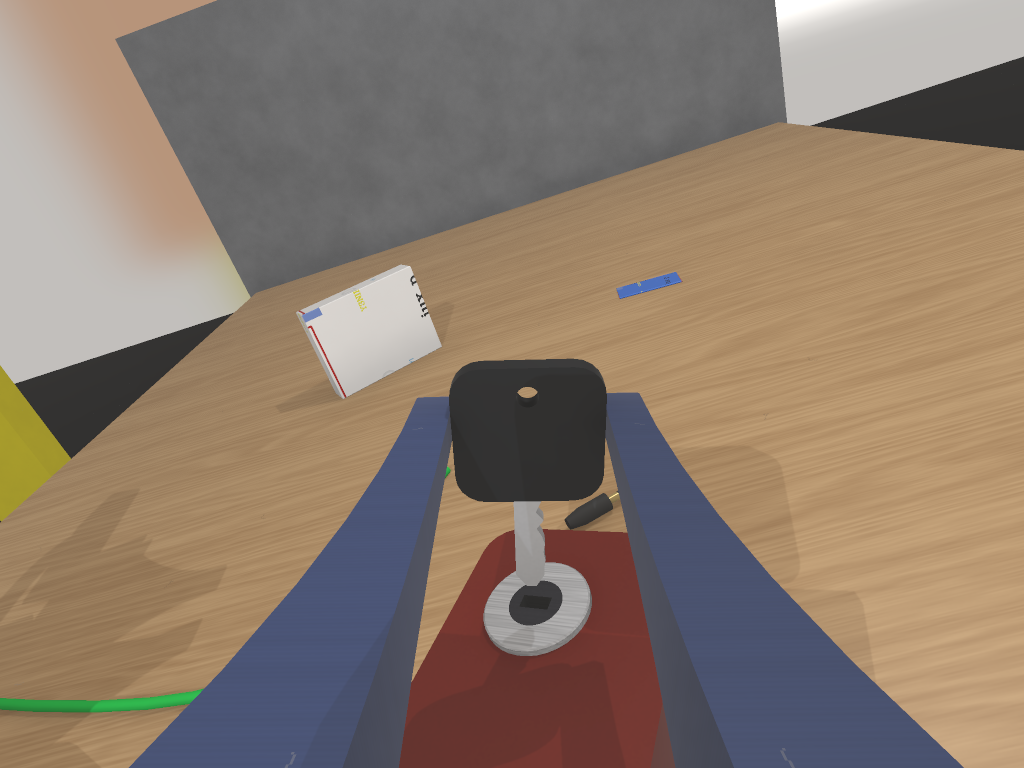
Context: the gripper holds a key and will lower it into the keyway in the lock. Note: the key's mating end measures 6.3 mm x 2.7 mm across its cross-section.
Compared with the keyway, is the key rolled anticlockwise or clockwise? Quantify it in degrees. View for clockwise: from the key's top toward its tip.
anticlockwise, 22°
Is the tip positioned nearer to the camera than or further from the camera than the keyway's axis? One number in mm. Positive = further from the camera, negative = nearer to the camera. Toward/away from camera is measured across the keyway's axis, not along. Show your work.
Tip at [531, 581], keyway at [535, 602]
Gap along the axis ≈ 9.4 mm
Pushed straight in, it lands at [544, 612]
Its miss has a component of 13.0 px nearer to the camera
Scale that way ≈ 3.47 px/mm
Offset = 13.0 / 3.47 = 3.7 mm
=> -3.7
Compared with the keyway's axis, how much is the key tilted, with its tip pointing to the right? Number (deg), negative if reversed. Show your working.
Tip at [531, 581]
30 mm back along its center line: [529, 457]
If it were straight, that would be at [486, 466]
The difference has a component of 42.6 px to the right
At about 5.37 px/mm, that's 42.6 / 5.37 = 7.9 mm
Its top leans asin(7.9 / 30) = 15° that way, so its tip points to the left
=> -15
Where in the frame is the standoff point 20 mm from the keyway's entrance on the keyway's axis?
[508, 534]
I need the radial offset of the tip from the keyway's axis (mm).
3.9 mm
